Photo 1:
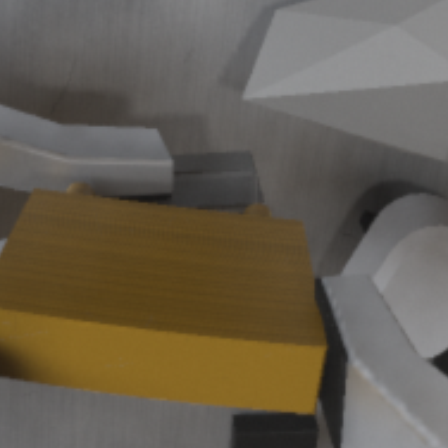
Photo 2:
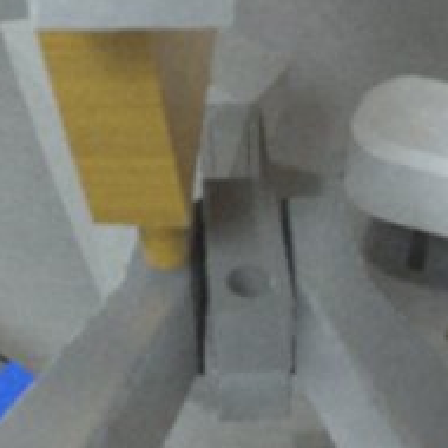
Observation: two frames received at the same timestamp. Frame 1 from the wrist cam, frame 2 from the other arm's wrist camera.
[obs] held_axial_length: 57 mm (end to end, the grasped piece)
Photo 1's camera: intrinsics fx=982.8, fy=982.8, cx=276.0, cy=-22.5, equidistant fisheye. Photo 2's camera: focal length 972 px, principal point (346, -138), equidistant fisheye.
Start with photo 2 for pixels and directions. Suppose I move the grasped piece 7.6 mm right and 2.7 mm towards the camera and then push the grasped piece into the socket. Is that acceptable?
Not yet. Tilt the grasped piece's back end 6 deg right and 5 deg away from the camera, pivoting on its tip. Roll it 9 deg counterclockwise, as seen from its back end. Then make that move, and slide it straight in.
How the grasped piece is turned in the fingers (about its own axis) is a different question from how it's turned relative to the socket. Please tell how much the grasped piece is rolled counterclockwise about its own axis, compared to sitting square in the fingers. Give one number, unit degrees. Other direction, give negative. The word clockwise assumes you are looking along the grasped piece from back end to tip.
-7
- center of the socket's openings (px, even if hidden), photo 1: (155, 231)
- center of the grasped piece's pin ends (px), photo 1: (169, 205)
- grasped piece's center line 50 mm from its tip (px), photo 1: (149, 338)
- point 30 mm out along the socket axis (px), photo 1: (160, 321)
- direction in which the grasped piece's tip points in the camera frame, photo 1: [-0.05, -0.15, 0.99]
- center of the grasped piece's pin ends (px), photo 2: (181, 162)
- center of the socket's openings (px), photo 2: (238, 194)
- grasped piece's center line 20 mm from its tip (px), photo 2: (158, 48)
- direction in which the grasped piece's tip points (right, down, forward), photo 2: [0.04, 0.88, 0.47]
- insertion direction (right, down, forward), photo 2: [-0.06, 0.93, 0.37]
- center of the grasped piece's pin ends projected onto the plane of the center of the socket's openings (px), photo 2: (182, 182)
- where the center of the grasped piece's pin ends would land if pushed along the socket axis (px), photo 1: (168, 196)
